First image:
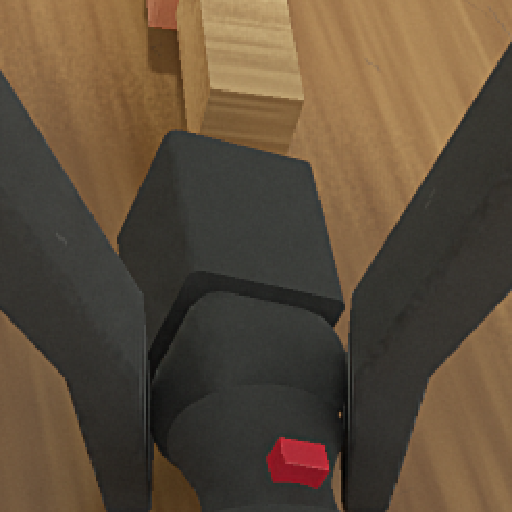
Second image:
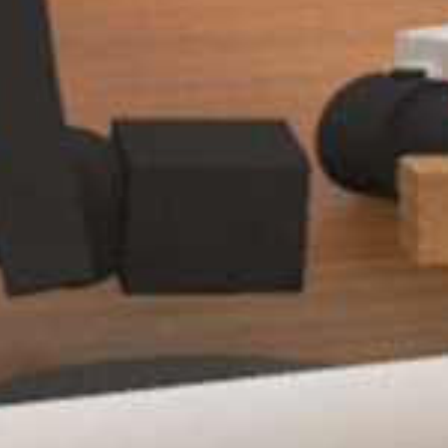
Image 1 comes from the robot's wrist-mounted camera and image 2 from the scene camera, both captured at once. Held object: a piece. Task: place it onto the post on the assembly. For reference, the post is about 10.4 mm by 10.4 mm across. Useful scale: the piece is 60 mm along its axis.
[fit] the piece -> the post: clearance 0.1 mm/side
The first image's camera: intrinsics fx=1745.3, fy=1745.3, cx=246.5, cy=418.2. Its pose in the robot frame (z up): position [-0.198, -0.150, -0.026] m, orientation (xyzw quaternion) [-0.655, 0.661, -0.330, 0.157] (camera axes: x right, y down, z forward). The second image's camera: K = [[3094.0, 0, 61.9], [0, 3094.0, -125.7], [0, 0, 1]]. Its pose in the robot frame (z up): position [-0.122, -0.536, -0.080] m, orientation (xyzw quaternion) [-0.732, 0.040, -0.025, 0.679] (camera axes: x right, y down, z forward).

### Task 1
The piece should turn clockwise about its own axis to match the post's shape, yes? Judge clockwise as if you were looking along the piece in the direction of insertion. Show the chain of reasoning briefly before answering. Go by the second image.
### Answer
Across its leading end, its midline runs from (290, 270) to (298, 137)
Matched to the post, that would run from (293, 274) to (296, 134)
So it's rolled about 10° clockwise
Answer: No
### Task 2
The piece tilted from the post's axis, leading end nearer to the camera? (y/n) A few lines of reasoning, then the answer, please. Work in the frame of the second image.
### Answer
If it were straight, the piece would be seen about 81° from end-on
It's seen about 78° from end-on
Its tail end leans 81 - 78 = 3° nearer to the camera, so its leading end points further from the camera
Answer: No
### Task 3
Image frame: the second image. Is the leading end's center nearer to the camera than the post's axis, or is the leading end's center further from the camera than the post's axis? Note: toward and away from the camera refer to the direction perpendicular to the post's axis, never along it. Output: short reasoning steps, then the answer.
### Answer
The second image: leading end at (294, 204), post at (408, 210)
The first image: leading end at (213, 202), post at (247, 131)
Let g be the gap along the axis, d the offset away from the second image's camera, and s the offset downward in the second image
s ≈ -1.1 mm
In the second image it looks 13.1 mm out along the axis: 0.98 g + 0.2 d = 13.1
In the first image it looks -4.6 mm across the axis (right is positive): -0.99 d - 0.15 s = -4.6
Solving: g = 12.4 mm, d = 4.8 mm
Answer: Further
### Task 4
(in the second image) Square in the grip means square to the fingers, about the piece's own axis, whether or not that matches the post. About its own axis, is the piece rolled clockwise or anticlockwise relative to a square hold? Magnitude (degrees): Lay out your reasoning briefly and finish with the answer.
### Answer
Across its leading end, its midline runs from (290, 270) to (298, 137)
Square in the fingers, that would run from (296, 275) to (292, 133)
So it's rolled about 23° clockwise
Answer: 23 degrees clockwise
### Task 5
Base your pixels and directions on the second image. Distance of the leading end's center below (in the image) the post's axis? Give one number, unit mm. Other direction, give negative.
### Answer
-1.1
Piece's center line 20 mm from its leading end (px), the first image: (237, 339)
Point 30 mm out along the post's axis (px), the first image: (275, 331)
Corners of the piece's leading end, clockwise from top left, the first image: (168, 125), (315, 161), (253, 272), (113, 242)
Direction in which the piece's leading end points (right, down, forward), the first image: [-0.13, -0.74, 0.66]
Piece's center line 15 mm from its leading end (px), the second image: (166, 205)
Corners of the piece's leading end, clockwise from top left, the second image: (284, 114), (312, 161), (304, 297), (277, 245)
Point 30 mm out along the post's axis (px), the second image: (148, 219)
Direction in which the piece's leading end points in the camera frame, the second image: [0.99, 0.01, 0.13]
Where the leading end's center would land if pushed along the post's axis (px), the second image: (400, 200)
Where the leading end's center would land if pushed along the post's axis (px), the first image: (203, 124)
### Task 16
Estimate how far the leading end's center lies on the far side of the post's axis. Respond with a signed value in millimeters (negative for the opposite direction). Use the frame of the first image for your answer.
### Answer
-1.7
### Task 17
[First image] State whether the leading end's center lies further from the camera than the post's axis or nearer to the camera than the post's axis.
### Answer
Nearer
